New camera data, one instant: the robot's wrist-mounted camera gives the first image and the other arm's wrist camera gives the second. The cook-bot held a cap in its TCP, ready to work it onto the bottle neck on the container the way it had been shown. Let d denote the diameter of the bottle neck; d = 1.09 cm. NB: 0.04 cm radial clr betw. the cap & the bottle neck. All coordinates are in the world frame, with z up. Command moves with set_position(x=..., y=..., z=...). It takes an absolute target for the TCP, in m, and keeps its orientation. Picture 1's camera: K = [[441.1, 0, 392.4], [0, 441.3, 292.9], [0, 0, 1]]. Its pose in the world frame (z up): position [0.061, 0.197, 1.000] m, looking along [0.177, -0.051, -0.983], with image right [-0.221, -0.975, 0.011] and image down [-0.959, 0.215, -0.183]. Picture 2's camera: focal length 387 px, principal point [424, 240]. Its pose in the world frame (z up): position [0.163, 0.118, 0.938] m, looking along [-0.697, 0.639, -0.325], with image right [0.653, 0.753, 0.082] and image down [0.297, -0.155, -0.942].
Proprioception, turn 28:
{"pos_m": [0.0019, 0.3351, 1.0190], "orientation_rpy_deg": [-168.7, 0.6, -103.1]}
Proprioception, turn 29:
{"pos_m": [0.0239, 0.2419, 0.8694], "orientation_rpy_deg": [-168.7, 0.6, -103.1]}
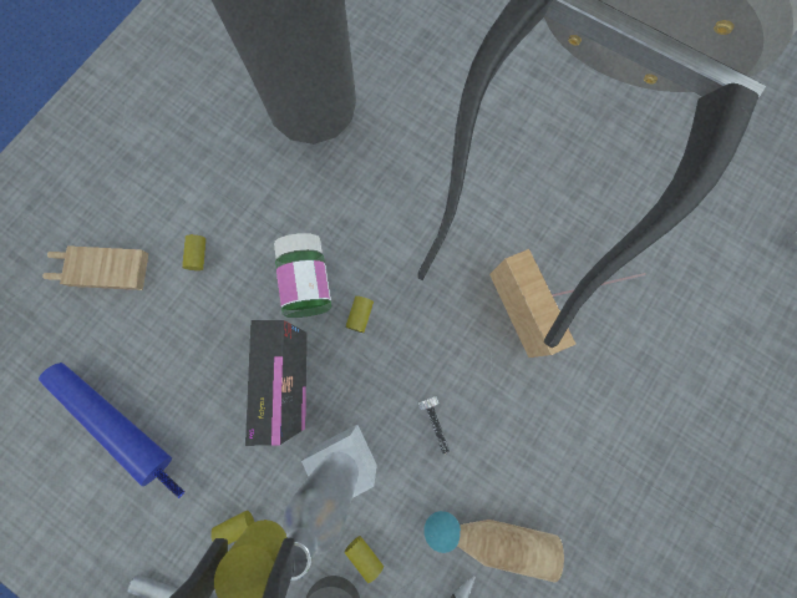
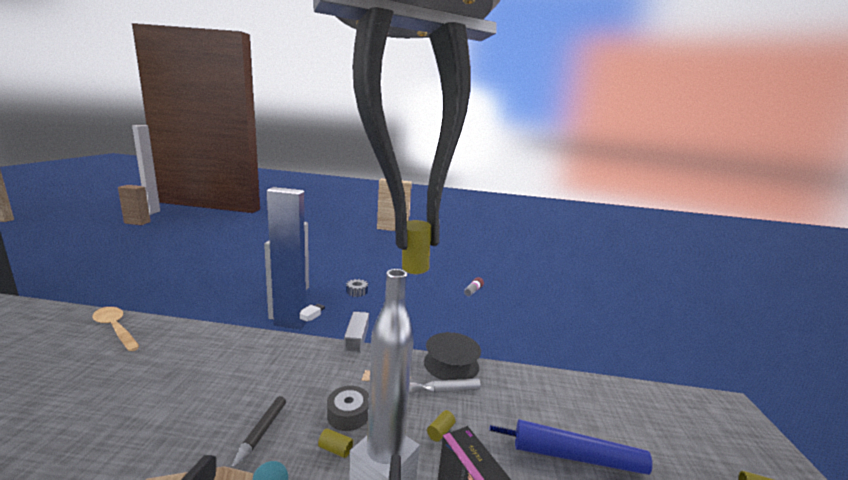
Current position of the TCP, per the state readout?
[0.0239, 0.2419, 0.8694]

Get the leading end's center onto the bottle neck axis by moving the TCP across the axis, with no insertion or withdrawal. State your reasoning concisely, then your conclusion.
Now at [0.0239, 0.2419, 0.8694]
Move by [-0.0074, -0.0066, 0.0000]
x: 0.0239 - 0.0074 = 0.0165
y: 0.2419 - 0.0066 = 0.2353
z: 0.8694 + 0.0000 = 0.8694
Answer: set_position(x=0.0165, y=0.2353, z=0.8694)

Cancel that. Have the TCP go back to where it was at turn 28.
set_position(x=0.0019, y=0.3351, z=1.0190)

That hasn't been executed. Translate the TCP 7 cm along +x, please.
set_position(x=0.0939, y=0.2419, z=0.8694)
